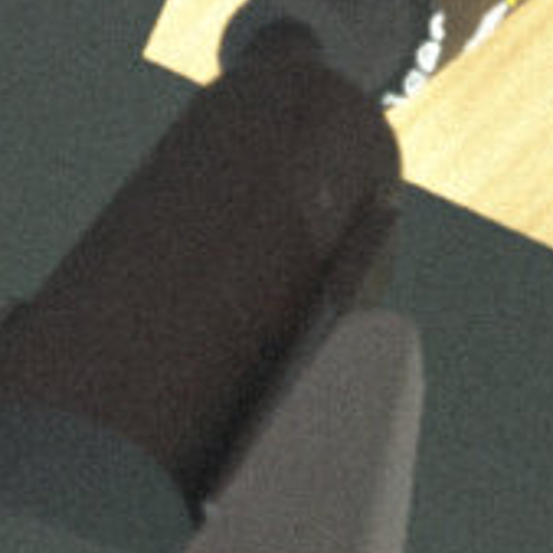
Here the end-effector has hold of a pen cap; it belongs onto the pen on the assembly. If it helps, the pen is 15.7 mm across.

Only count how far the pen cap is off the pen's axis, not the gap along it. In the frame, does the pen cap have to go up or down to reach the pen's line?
It has to go up in the frame.
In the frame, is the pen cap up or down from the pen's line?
It's down from the line in the frame.
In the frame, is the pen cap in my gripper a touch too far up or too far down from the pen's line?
down
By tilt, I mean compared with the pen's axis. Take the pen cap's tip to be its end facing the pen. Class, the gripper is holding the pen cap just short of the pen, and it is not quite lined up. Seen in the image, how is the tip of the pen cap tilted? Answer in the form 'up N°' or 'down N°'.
up 16°
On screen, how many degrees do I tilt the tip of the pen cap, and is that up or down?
16°, down
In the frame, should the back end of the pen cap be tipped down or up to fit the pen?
up
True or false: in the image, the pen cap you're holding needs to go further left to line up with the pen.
True
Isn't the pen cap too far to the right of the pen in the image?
Yes
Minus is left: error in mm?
6.7 mm
